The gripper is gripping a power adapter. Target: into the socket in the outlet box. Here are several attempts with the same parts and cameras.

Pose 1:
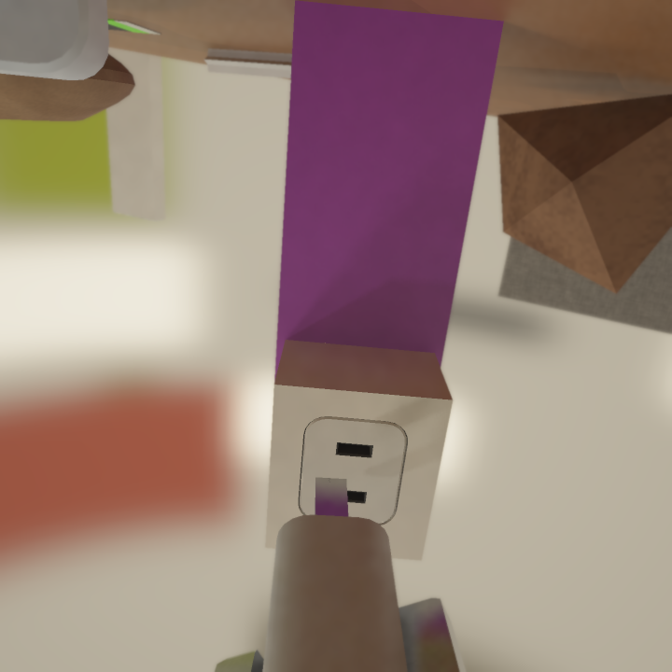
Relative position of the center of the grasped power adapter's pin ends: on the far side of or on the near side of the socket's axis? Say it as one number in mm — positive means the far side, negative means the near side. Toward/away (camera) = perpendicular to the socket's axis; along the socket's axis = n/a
0
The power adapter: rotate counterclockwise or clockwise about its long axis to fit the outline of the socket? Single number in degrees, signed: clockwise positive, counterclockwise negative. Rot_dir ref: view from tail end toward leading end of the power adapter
0

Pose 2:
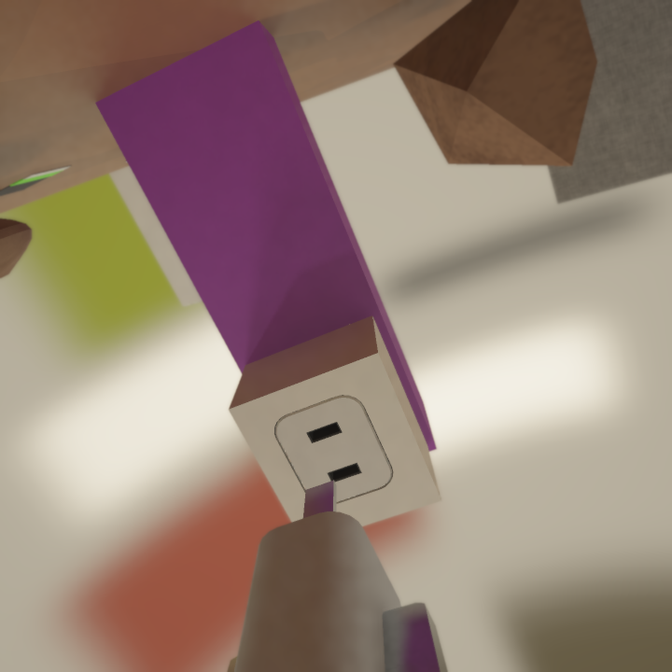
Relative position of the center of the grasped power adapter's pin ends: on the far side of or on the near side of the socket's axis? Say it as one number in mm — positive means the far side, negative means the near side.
0
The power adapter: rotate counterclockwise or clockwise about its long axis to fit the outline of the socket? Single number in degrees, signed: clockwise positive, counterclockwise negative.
0

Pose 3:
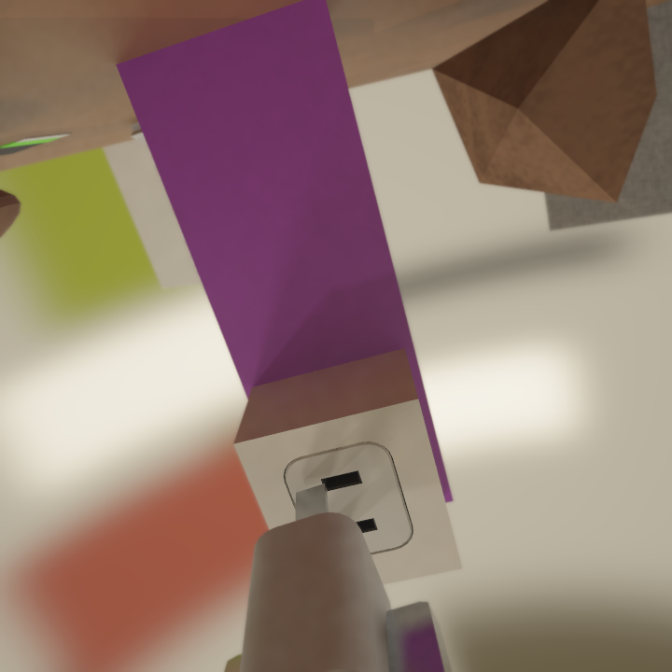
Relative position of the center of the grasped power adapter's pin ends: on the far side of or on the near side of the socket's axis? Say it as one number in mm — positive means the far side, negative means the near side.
1
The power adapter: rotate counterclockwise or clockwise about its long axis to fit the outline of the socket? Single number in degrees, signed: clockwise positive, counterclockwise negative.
3

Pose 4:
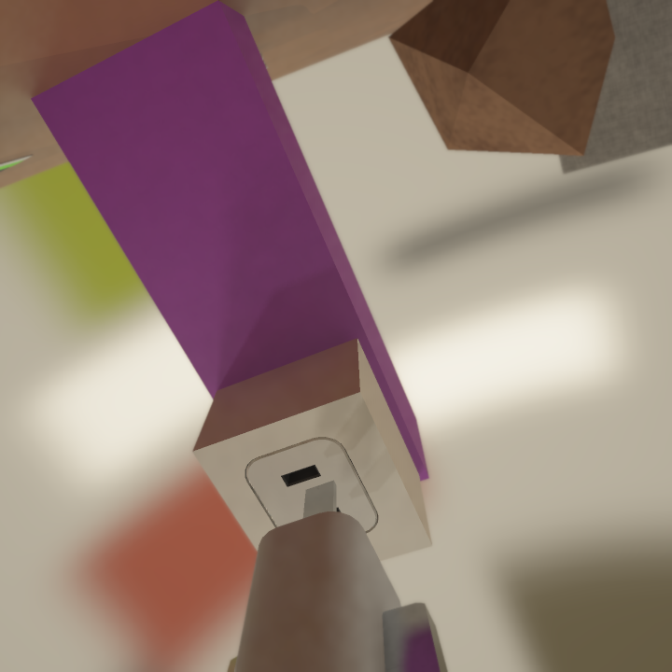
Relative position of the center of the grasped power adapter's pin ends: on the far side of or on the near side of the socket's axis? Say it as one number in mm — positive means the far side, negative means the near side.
-1
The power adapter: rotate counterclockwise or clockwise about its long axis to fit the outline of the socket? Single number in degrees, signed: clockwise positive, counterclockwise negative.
0
